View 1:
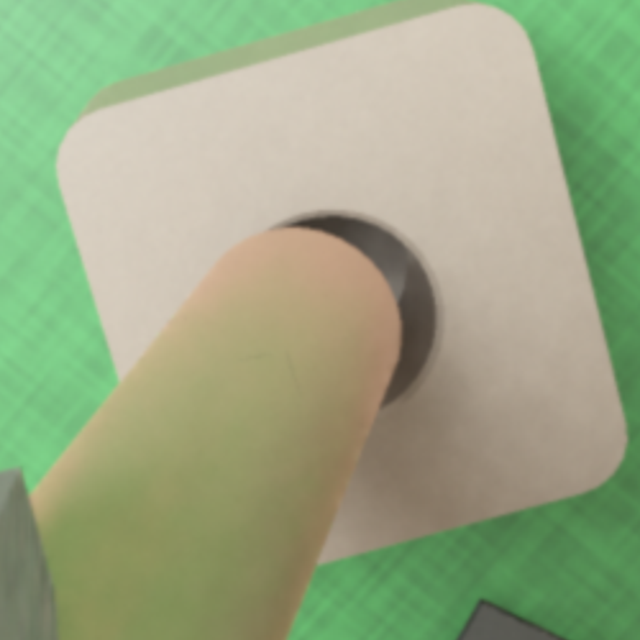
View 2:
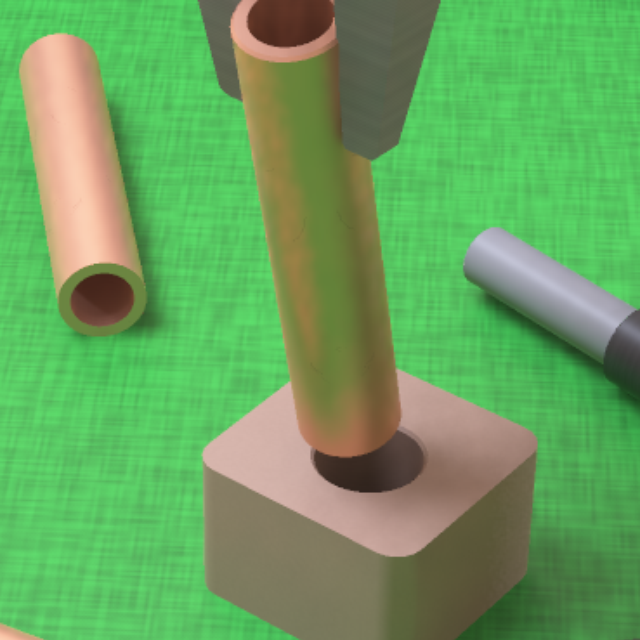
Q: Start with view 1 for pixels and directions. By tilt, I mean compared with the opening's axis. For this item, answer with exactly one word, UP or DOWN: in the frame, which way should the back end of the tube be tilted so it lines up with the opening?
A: UP

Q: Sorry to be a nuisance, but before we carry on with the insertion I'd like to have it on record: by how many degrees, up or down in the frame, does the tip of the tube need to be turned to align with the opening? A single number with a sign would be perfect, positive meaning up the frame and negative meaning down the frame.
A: -6°

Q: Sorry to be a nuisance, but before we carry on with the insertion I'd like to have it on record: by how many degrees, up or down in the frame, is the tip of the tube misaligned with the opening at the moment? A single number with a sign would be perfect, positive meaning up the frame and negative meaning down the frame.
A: +6°

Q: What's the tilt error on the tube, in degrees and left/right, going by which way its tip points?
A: 13° right

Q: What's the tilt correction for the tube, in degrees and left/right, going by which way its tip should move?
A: 13° left

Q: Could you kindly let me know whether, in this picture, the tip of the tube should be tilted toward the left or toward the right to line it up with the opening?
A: The tip should be tilted toward the left.

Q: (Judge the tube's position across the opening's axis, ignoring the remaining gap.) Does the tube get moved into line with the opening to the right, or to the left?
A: right

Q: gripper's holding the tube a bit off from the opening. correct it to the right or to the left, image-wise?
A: to the right

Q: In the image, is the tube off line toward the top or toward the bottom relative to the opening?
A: Toward the top

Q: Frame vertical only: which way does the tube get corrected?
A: Toward the bottom

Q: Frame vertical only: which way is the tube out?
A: Toward the top
